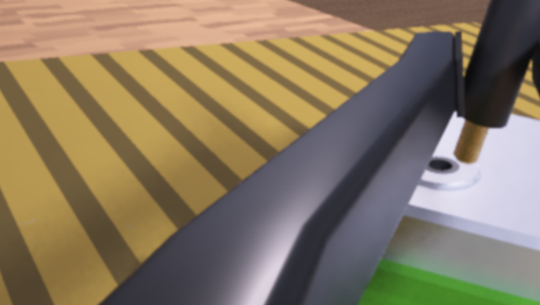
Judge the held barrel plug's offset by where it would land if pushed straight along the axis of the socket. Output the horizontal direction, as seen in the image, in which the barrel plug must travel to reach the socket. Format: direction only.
left
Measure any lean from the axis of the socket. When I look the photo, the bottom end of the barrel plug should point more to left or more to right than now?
right
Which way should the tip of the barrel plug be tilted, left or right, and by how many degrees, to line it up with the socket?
Right, 11 degrees
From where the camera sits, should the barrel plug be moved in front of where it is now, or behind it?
behind
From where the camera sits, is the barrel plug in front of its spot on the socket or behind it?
in front
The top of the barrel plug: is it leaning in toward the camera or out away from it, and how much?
In toward the camera, 2 degrees
